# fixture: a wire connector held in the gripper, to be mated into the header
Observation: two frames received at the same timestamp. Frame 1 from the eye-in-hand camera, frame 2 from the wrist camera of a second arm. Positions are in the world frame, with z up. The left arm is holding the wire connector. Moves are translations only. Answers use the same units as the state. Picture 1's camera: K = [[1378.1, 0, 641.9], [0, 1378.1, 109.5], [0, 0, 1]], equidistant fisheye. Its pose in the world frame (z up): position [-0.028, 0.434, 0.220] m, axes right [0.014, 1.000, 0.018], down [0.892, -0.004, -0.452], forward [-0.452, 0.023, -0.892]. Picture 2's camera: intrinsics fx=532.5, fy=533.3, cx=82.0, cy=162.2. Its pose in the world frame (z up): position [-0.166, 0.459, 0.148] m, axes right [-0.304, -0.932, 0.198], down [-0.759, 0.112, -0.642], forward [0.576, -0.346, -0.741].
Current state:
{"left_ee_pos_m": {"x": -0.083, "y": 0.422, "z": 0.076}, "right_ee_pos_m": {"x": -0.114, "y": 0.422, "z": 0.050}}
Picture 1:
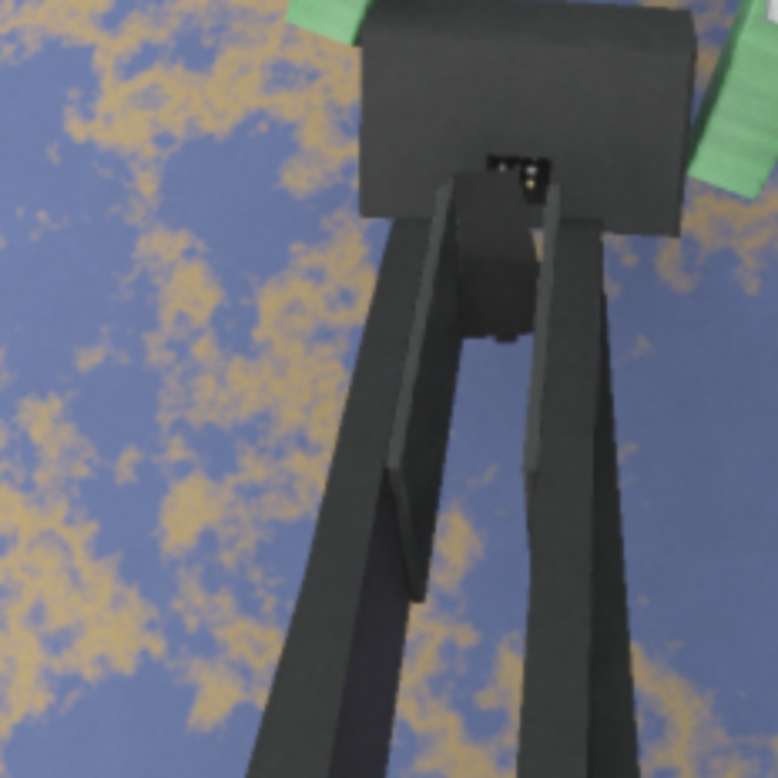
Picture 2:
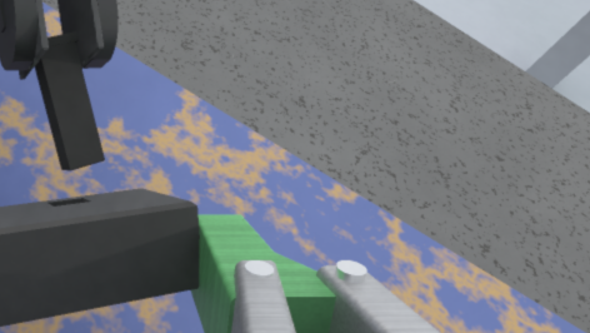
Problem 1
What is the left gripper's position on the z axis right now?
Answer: 0.076 m
